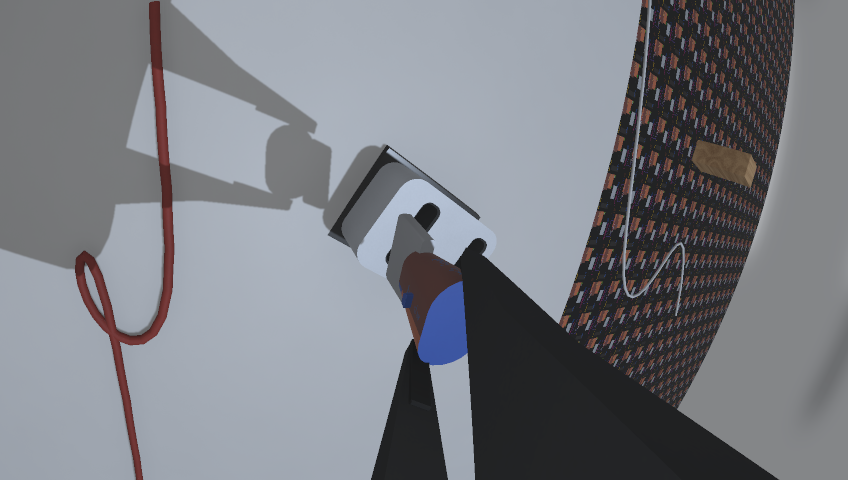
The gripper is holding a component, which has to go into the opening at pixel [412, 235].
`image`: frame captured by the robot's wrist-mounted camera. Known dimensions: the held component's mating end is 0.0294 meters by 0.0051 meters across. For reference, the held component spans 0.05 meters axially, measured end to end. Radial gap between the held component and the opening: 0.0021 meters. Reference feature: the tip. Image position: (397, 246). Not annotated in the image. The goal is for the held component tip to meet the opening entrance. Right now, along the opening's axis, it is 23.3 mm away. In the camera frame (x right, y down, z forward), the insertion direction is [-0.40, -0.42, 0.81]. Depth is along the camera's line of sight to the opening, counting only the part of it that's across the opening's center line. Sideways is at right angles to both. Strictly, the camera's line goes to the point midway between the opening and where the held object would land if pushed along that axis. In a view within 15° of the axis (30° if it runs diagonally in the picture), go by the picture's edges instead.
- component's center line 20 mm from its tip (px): (417, 273)
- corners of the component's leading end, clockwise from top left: (398, 213), (410, 214), (396, 276), (385, 276)
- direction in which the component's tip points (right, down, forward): [-0.39, -0.47, 0.79]
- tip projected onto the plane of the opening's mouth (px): (378, 223)
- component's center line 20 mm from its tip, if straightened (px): (417, 270)
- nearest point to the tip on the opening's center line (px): (434, 258)

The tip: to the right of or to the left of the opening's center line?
left

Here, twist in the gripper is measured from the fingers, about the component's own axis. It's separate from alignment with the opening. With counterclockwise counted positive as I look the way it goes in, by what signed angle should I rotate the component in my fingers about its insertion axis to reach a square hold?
-16°

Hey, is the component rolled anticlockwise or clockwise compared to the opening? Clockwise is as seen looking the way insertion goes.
anticlockwise

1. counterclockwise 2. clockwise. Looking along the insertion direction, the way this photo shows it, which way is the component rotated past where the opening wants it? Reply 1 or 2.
1

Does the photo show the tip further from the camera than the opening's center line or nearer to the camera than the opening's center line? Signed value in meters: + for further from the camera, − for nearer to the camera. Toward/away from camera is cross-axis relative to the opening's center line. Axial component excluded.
-0.0172

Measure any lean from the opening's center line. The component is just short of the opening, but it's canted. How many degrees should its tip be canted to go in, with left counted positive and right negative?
+2°

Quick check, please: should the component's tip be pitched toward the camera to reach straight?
No

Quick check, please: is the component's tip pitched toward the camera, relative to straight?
Yes
